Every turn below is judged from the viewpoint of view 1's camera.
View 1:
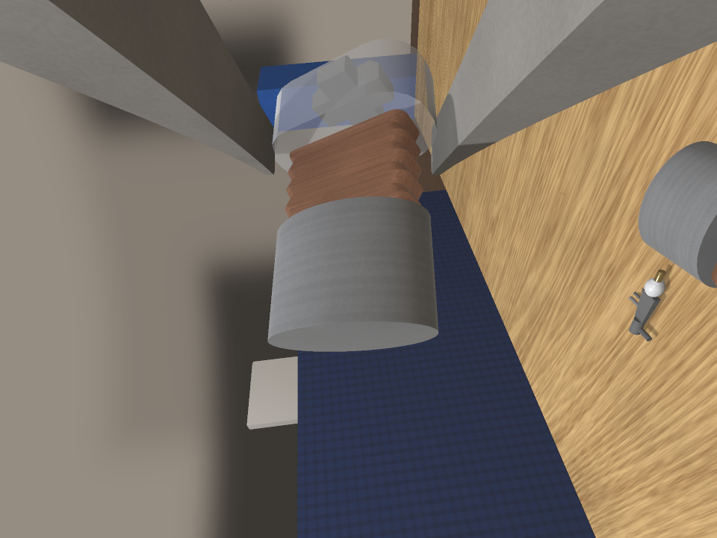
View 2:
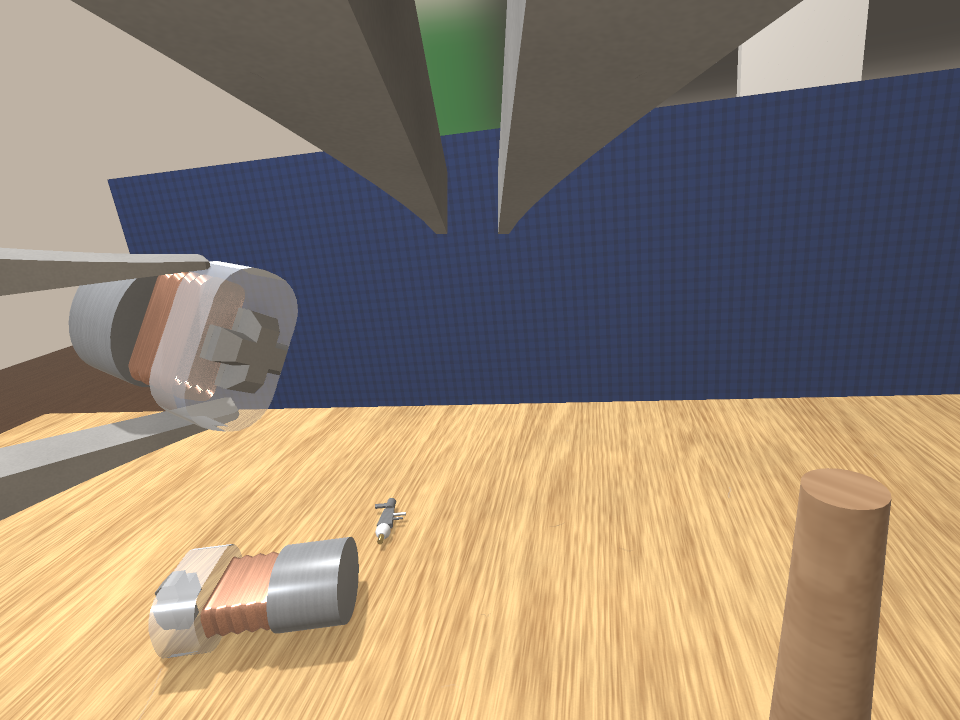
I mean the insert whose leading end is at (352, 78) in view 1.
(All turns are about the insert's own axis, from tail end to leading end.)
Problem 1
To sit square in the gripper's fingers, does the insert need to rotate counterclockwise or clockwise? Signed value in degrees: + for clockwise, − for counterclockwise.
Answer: +30
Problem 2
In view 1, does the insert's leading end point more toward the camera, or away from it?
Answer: Away
